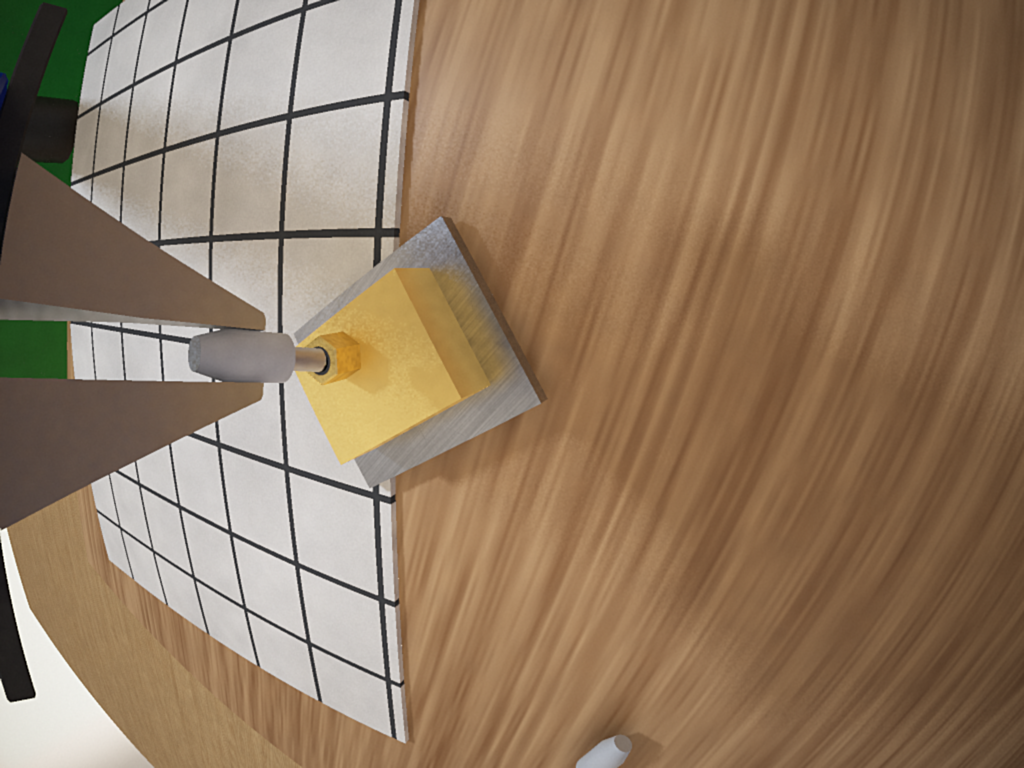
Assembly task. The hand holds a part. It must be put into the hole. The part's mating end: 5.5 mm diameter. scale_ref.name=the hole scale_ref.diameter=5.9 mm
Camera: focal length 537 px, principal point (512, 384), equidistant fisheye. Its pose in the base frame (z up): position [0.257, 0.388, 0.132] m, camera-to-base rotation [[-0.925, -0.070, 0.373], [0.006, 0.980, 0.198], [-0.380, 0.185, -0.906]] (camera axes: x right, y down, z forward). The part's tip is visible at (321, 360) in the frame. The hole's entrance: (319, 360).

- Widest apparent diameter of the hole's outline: 23 px
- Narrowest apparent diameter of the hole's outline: 16 px
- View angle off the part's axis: 54°
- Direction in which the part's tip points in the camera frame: [0.56, 0.01, 0.83]
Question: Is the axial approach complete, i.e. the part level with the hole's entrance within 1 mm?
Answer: No
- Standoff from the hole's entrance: 7 mm
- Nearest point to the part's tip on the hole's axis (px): (301, 365)
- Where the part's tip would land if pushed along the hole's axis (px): (339, 356)
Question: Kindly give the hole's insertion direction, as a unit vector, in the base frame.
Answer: [0.00, 0.00, -1.00]
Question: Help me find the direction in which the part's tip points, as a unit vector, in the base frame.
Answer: [-0.20, 0.18, -0.96]
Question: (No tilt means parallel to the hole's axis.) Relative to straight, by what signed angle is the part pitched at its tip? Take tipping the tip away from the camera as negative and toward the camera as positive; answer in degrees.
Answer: +10°
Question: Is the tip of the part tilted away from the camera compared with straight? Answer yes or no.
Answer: no
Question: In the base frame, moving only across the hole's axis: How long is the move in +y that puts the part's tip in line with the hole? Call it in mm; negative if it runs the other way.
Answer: 1
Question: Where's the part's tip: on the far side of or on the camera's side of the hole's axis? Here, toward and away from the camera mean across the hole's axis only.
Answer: Camera's side
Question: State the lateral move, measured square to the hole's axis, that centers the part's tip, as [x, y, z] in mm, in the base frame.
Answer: [6.7, 1.5, 0.0]
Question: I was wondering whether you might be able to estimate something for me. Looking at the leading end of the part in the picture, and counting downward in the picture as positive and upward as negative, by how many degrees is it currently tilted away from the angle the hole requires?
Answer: +13°
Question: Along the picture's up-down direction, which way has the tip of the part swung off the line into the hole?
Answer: Downward
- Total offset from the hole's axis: 7 mm
